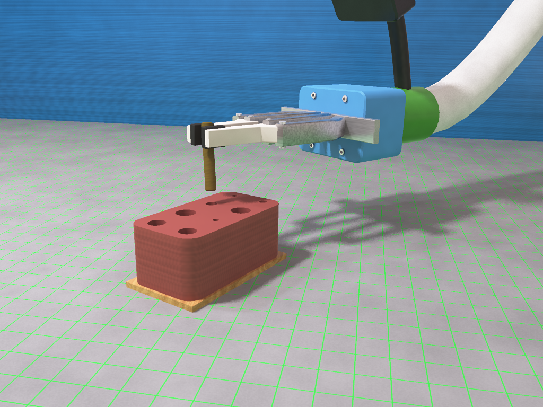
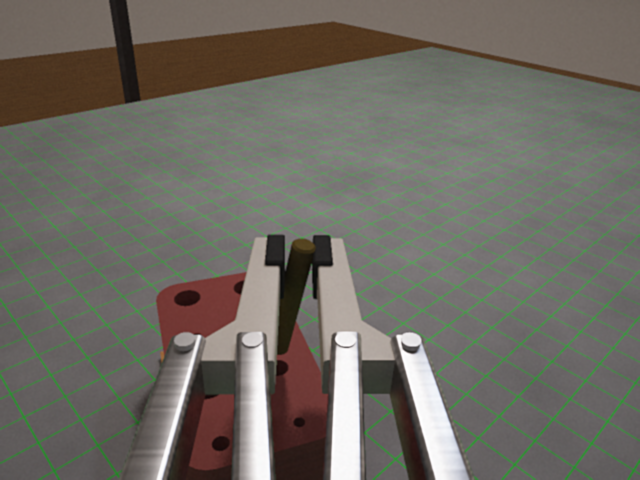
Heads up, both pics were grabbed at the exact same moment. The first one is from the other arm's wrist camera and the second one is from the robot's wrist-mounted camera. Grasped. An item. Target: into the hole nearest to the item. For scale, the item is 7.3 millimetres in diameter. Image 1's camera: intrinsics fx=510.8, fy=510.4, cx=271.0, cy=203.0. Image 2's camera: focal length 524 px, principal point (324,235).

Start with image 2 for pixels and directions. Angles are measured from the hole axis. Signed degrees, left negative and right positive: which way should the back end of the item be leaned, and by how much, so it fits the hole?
-10°
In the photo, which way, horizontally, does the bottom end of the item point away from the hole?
Left
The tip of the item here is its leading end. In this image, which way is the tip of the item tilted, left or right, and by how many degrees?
Left, 10 degrees
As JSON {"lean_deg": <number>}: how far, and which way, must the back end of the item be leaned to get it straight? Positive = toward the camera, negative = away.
{"lean_deg": -4}
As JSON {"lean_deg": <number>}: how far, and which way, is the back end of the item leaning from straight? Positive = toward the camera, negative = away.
{"lean_deg": 4}
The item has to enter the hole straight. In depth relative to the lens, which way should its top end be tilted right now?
Away from the lens
